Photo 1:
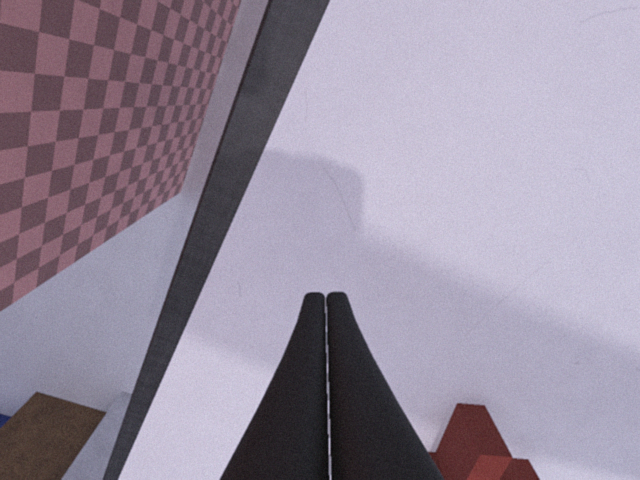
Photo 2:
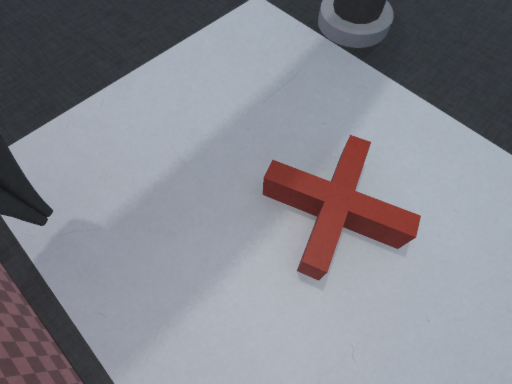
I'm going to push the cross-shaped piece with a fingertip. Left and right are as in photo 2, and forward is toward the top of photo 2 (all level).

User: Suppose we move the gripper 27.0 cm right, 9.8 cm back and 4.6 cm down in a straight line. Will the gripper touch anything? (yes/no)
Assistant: no
